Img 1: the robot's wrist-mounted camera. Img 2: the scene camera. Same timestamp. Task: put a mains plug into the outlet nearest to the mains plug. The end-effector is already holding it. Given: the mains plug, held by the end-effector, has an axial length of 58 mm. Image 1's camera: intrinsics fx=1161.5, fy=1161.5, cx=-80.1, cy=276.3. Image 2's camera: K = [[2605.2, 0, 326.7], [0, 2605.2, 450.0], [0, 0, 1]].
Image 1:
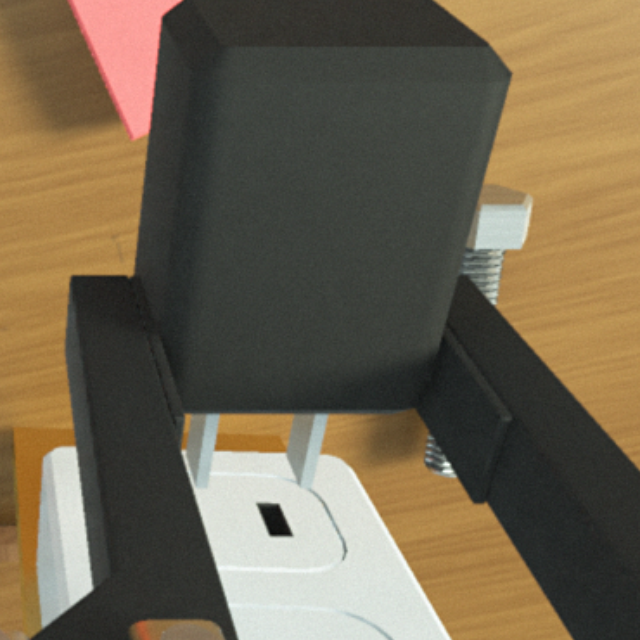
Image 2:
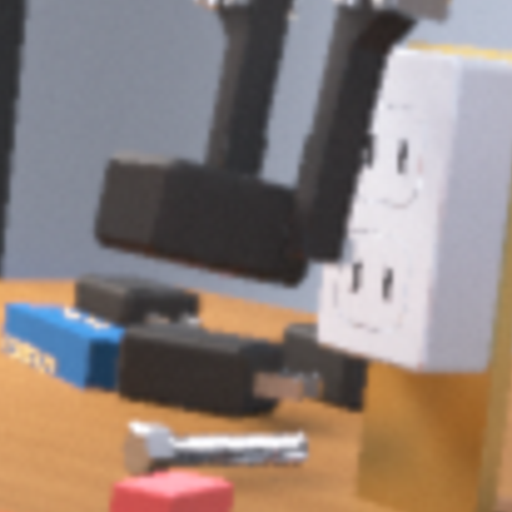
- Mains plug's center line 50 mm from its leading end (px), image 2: (159, 208)
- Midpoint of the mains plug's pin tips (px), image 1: (247, 473)
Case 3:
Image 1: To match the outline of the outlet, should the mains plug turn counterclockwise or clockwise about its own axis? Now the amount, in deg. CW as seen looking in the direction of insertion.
Clockwise, 2.3°
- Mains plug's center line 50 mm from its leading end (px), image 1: (316, 95)
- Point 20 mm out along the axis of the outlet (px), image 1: (243, 383)
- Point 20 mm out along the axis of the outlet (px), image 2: (301, 277)
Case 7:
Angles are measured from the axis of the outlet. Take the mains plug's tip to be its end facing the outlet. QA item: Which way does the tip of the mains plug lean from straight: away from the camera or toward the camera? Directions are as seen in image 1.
The tip leans 8.2° away from the camera.
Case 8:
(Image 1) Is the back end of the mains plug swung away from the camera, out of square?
No
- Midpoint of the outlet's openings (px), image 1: (226, 517)
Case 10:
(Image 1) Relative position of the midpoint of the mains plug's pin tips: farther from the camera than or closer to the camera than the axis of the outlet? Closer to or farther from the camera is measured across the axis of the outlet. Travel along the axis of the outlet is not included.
Closer
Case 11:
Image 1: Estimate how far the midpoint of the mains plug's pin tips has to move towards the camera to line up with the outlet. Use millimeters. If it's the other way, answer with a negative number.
-6.1
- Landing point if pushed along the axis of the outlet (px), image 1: (237, 546)
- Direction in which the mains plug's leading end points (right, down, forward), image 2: [0.79, 0.15, 0.59]
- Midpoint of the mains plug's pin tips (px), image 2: (337, 251)
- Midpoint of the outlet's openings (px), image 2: (371, 280)
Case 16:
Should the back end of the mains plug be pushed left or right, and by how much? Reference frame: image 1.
Left, 1.9°
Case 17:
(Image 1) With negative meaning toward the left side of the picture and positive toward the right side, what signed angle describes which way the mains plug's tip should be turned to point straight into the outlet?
+1.9°
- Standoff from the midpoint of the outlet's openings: 10.7 mm
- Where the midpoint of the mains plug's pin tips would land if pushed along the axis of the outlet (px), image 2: (374, 253)
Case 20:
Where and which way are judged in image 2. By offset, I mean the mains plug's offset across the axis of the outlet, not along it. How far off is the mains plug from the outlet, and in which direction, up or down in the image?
6.4 mm up
